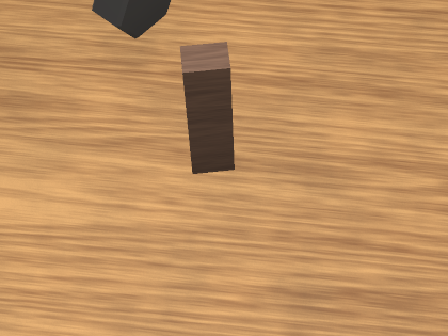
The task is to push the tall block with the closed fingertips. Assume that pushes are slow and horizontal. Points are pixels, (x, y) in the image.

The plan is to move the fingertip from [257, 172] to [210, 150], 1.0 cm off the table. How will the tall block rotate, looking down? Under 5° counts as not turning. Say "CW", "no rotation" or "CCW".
no rotation
